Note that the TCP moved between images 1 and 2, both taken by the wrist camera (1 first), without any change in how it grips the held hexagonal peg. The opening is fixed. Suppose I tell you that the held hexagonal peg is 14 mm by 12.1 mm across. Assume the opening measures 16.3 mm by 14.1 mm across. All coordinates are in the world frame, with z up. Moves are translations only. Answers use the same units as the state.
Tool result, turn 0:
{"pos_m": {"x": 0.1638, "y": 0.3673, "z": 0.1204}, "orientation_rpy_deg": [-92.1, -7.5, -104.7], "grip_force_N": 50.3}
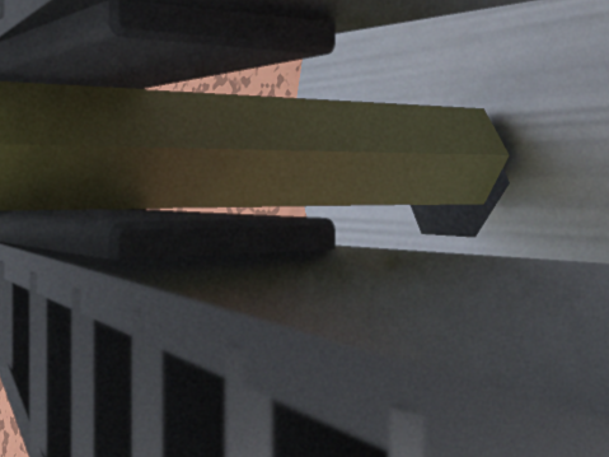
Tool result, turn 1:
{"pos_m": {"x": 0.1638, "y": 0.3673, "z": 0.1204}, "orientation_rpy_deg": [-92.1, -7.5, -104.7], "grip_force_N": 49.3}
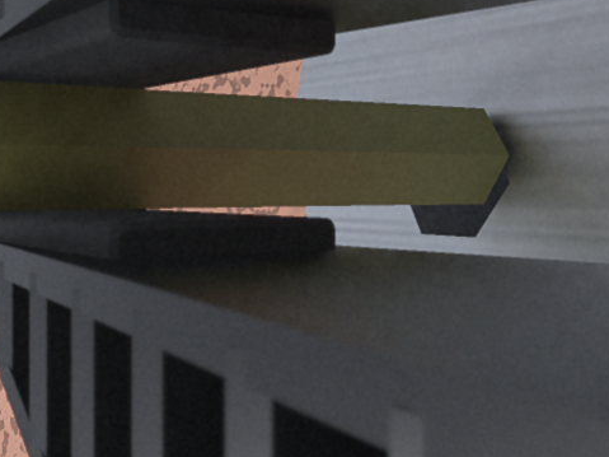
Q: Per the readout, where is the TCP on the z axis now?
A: 0.1204 m
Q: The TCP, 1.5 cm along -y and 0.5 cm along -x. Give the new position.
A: {"x": 0.1588, "y": 0.3523, "z": 0.1204}
